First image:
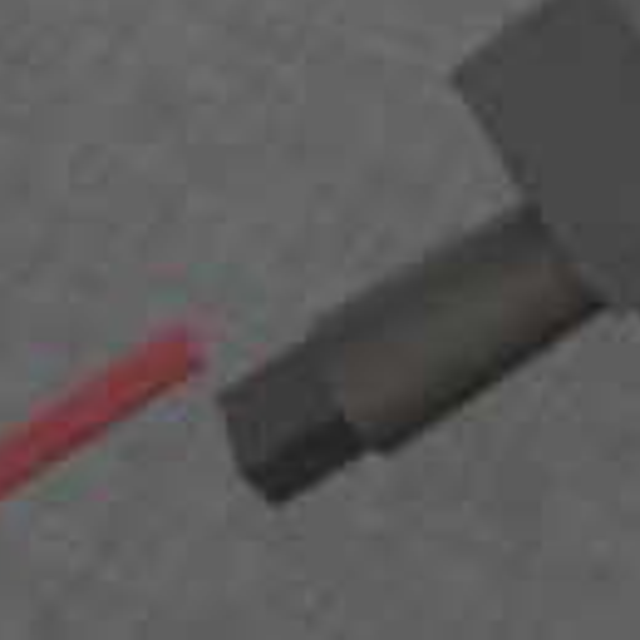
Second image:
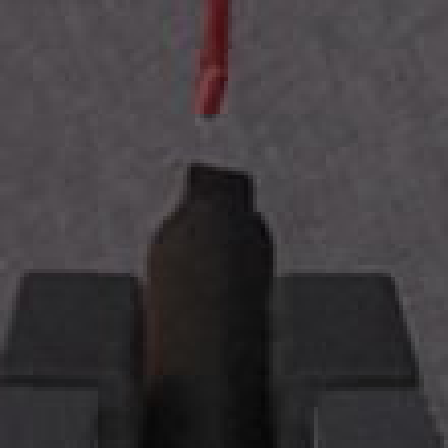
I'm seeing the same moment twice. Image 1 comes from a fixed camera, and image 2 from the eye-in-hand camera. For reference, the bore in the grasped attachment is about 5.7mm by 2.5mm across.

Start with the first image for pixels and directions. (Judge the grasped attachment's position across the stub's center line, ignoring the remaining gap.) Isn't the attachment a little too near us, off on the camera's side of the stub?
Yes
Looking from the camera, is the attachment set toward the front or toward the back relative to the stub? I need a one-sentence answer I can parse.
It is set toward the front.
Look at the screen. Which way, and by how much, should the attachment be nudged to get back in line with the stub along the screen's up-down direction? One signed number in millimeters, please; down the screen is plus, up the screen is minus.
-10.0 mm
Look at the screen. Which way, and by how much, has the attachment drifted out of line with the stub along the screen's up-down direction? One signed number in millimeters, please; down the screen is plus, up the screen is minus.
+10.0 mm
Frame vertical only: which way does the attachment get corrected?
Toward the top
